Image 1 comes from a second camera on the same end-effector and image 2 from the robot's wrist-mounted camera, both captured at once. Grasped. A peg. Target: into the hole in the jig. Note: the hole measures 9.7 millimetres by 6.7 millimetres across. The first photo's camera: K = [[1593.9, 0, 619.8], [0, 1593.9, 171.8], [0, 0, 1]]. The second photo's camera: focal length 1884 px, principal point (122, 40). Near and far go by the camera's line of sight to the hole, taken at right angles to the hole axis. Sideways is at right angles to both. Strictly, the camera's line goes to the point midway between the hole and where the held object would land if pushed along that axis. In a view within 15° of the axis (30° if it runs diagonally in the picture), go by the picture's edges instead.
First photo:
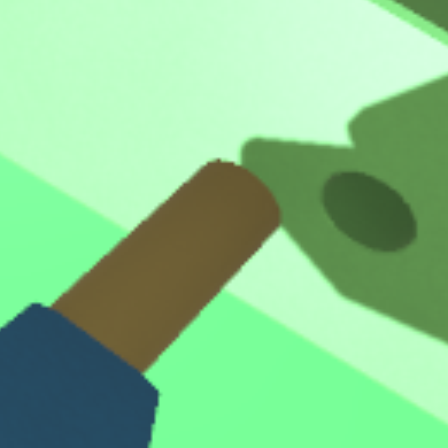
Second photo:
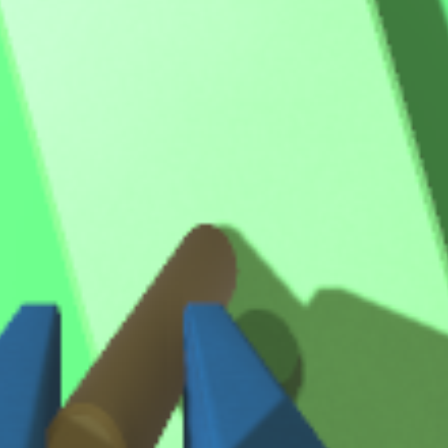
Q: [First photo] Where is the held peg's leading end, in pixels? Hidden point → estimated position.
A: (244, 194)

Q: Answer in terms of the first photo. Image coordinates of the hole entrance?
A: (367, 213)

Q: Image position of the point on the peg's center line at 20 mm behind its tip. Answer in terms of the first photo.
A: (133, 304)

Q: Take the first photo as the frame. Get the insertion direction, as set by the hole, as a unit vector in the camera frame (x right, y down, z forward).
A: [0.24, -0.28, 0.93]

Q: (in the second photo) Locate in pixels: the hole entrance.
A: (264, 361)

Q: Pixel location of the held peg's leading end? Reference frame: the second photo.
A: (207, 269)

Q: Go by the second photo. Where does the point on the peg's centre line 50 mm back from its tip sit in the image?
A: (104, 439)

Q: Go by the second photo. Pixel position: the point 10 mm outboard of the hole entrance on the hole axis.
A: (265, 380)

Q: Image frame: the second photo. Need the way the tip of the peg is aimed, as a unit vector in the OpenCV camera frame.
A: [0.18, -0.10, 0.98]

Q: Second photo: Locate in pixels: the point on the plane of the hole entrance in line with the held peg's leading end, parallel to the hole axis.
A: (208, 264)

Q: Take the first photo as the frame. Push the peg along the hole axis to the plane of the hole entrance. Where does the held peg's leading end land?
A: (264, 180)

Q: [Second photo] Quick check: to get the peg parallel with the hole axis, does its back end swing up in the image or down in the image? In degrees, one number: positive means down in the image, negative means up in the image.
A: -6

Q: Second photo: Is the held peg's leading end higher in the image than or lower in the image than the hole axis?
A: Higher

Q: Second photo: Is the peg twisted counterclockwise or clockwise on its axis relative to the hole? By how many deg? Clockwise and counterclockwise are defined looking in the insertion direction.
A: Clockwise, 16°

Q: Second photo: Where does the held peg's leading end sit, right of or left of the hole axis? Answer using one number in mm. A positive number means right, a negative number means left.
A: -5.2
